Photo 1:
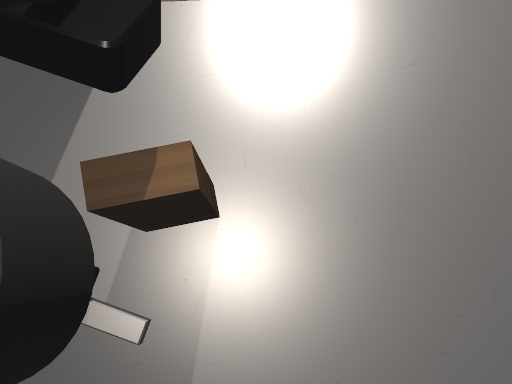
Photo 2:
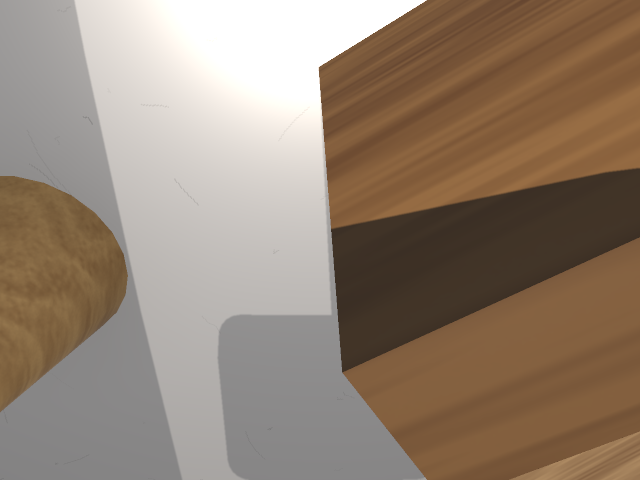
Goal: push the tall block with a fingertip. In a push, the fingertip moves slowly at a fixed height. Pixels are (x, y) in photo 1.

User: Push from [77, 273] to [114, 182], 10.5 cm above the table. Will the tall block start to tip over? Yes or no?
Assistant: Yes
